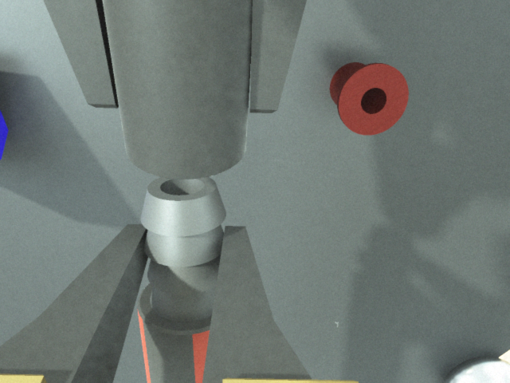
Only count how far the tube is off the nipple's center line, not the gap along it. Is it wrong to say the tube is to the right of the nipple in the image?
No

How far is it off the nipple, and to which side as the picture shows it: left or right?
1 mm to the right

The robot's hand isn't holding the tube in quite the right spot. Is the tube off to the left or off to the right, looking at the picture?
It's off to the right.

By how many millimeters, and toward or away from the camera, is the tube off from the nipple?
5 mm toward the camera.

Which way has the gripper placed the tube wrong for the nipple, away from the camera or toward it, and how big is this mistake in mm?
Toward the camera, 5 mm.

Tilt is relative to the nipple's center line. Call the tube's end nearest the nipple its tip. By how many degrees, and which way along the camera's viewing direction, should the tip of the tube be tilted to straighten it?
12° toward the camera

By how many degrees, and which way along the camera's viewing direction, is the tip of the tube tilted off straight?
12° away from the camera
